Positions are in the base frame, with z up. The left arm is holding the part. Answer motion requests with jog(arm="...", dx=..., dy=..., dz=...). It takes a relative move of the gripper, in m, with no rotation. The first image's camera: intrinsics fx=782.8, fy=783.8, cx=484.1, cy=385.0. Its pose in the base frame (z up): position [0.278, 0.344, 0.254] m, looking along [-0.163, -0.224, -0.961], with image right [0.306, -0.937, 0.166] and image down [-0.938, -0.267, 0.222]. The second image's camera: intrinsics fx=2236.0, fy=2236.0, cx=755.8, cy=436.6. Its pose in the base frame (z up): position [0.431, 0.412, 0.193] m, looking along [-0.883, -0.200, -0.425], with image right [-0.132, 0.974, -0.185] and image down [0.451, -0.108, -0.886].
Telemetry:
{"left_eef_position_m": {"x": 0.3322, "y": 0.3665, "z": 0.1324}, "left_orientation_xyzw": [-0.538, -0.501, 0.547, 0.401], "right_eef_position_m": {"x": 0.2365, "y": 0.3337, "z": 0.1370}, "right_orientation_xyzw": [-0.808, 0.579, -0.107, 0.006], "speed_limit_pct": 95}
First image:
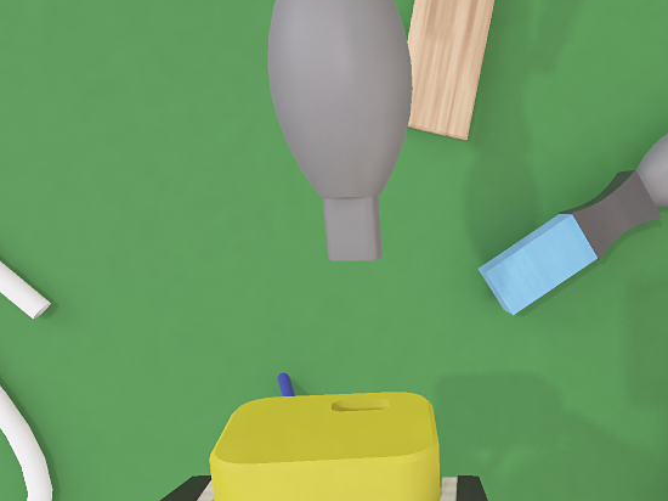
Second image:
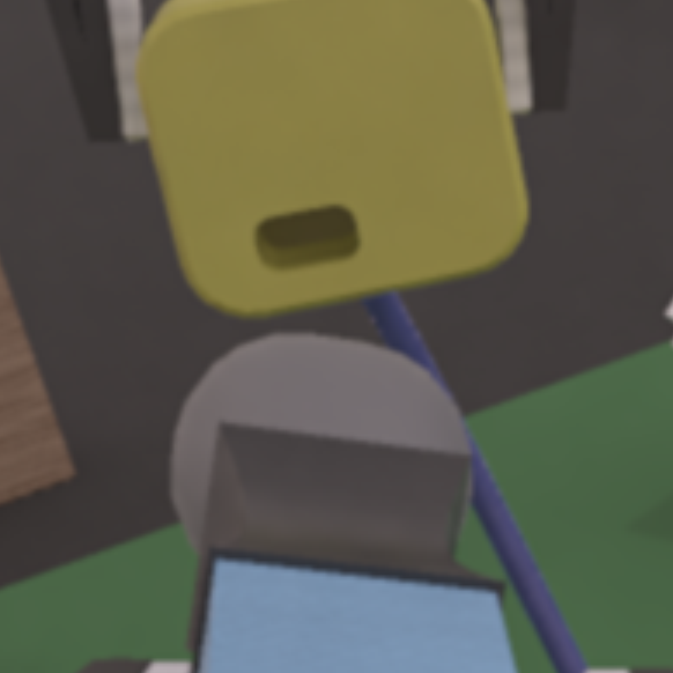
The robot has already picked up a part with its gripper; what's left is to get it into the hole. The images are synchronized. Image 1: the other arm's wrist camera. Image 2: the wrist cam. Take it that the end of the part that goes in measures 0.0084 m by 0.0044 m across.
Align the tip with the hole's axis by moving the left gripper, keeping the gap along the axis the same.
jog(arm="left", dx=-0.0007, dy=0.0003, dz=0.0055)
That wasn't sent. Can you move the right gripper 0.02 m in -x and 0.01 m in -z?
jog(arm="right", dx=-0.0200, dy=0.0000, dz=-0.0100)
